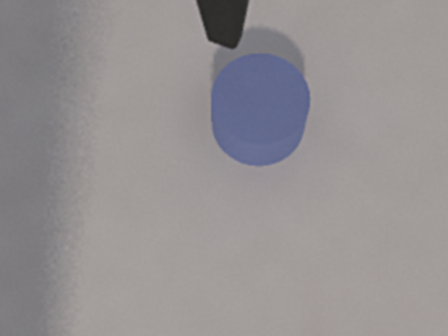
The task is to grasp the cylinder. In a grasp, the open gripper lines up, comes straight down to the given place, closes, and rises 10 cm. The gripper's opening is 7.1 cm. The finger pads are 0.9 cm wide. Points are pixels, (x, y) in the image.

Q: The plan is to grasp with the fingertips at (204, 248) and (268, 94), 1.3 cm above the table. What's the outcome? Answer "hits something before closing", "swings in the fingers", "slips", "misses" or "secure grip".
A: hits something before closing
